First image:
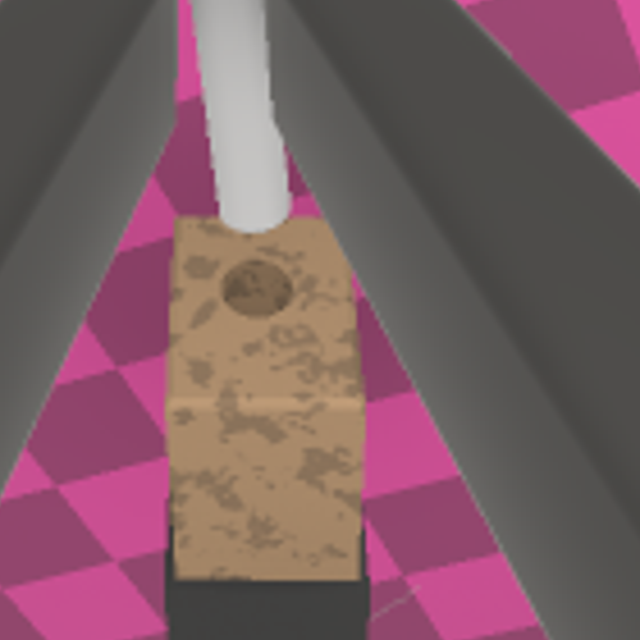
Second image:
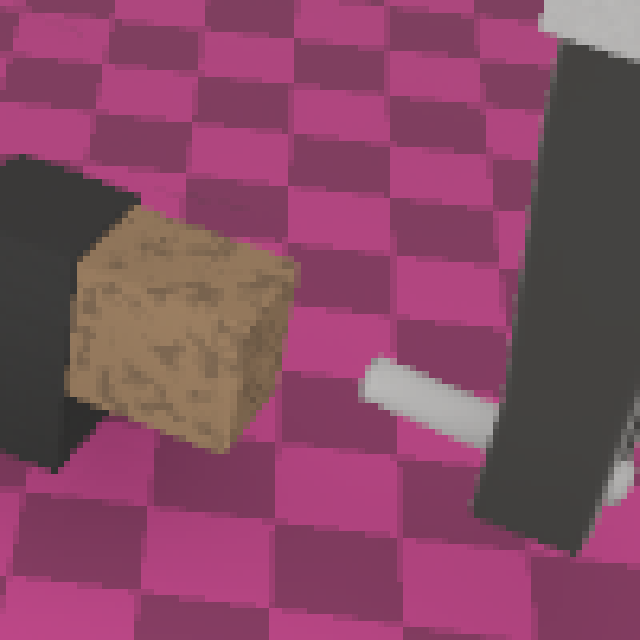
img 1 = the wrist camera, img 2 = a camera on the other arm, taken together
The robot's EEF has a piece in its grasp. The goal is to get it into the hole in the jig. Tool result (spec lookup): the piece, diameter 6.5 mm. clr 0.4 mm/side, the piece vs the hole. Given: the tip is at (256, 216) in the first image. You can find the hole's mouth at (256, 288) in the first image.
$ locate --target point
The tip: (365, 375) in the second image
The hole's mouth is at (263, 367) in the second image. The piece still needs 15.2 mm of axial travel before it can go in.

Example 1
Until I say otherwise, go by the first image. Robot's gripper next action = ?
Swing the piece's rear end 5 degrees right and 8 degrees toward the camera, pivoting on its tip. Shift the piece 5 mm away from the camera. Then slide it straight in.
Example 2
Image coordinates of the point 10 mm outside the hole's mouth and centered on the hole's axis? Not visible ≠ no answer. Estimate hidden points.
(255, 215)
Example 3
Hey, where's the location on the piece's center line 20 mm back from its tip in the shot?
(231, 25)
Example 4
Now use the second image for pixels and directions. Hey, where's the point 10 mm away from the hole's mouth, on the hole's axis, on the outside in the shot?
(326, 391)
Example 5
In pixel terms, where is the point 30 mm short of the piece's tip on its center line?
(564, 460)
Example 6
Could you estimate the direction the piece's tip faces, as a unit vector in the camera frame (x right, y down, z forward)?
[-0.89, -0.42, 0.17]
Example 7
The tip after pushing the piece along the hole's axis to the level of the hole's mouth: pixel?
(268, 339)
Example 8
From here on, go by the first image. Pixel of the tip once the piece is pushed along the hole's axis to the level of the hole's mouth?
(257, 330)
